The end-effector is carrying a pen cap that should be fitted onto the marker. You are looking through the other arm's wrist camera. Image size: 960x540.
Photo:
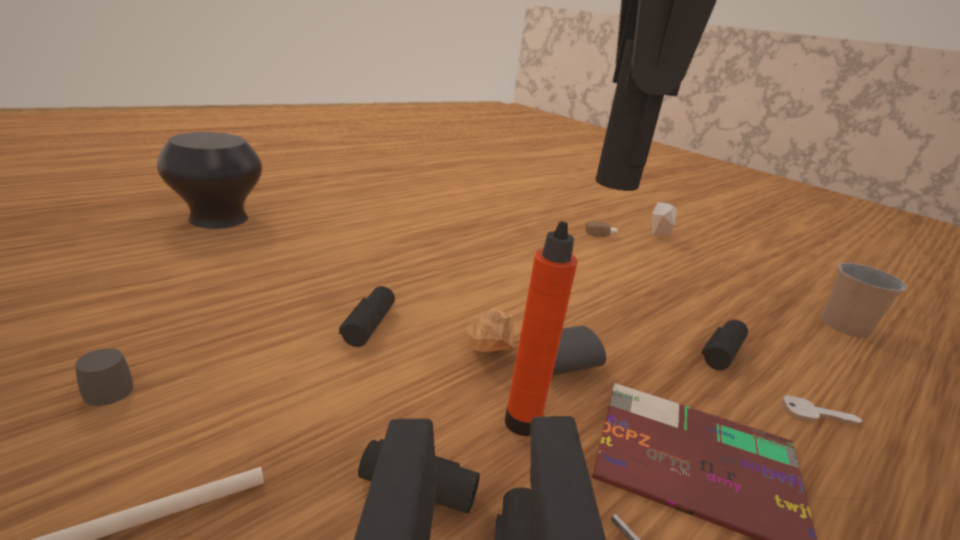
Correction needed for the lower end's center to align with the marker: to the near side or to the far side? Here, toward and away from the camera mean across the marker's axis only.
far side
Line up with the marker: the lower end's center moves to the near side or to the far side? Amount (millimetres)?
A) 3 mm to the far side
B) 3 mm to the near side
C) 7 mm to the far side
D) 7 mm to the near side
C
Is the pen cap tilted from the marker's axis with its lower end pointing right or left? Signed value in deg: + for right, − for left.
0
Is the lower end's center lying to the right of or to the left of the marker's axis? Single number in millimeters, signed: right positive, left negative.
18
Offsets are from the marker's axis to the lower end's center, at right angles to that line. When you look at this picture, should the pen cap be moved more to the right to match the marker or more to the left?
left
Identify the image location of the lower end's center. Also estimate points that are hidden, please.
(616, 184)
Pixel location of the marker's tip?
(563, 222)
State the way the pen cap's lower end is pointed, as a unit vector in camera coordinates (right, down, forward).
[-0.12, 0.88, 0.46]
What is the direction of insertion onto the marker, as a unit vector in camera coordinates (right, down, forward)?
[-0.12, 0.88, 0.46]
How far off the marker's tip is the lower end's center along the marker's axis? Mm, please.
23 mm
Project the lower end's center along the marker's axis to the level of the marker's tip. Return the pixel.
(603, 237)
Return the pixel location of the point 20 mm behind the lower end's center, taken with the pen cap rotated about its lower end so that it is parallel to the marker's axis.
(629, 133)
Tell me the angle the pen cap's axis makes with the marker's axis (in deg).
0°
